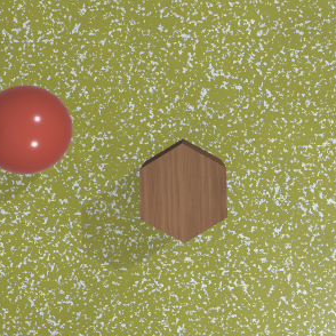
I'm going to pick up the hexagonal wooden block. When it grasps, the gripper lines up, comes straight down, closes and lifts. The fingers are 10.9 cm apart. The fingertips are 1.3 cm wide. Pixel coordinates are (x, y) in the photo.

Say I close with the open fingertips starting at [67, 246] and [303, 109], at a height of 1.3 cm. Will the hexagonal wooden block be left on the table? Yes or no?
No
